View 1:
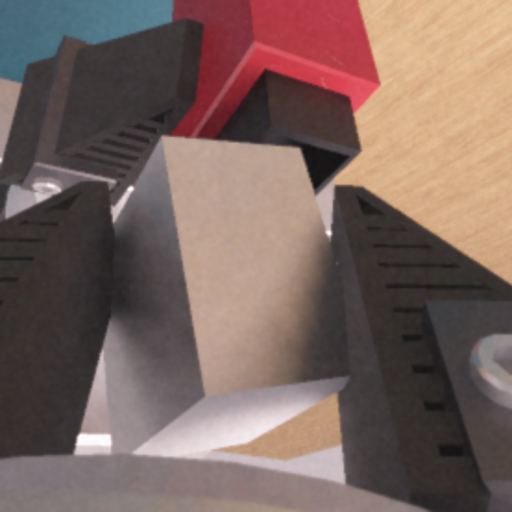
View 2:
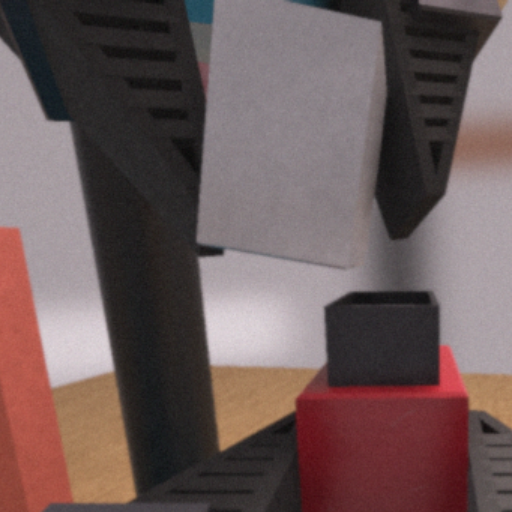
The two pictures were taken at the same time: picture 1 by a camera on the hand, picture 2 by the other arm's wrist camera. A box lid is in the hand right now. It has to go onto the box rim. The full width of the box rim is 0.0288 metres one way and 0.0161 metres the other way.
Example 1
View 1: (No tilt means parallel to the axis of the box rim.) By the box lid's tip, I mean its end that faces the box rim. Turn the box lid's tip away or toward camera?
away

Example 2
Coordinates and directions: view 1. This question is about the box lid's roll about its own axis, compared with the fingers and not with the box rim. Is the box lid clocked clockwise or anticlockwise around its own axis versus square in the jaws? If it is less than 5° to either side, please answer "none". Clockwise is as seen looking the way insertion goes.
Clockwise

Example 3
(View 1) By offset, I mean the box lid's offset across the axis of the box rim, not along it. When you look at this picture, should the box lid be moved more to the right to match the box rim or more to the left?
right

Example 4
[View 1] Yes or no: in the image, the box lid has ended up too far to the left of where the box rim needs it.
Yes

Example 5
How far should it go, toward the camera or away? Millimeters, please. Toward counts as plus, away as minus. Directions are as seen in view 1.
-7.3 mm

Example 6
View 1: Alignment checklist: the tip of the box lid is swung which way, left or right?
left

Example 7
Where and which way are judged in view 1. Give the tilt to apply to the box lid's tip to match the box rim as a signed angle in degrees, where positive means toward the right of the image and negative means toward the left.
+9°

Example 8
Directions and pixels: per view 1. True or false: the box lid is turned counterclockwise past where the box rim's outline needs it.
True

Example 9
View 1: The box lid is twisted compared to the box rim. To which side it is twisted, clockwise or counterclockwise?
Counterclockwise

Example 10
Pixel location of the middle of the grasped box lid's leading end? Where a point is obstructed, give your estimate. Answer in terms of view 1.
(190, 204)

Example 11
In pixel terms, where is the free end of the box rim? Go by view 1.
(272, 188)

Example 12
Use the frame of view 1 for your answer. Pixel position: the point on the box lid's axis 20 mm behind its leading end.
(215, 339)

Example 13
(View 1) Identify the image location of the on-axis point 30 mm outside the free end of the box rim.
(290, 375)

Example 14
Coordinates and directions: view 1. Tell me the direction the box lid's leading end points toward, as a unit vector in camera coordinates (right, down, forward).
[-0.23, -0.81, 0.55]

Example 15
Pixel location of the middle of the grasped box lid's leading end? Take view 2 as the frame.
(297, 256)

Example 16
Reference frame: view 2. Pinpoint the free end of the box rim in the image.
(387, 297)

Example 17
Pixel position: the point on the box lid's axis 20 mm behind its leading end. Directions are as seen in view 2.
(312, 128)

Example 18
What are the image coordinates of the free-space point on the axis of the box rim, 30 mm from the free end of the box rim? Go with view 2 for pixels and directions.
(383, 103)

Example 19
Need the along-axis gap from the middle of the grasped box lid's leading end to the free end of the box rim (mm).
6.8

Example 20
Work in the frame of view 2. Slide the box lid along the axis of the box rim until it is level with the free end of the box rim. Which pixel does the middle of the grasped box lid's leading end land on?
(300, 297)

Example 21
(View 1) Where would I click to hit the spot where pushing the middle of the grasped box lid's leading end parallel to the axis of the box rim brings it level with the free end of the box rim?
(190, 167)

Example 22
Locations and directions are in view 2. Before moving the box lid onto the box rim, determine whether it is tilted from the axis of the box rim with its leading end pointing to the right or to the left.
Left

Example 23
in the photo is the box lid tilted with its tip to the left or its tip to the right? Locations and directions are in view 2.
left
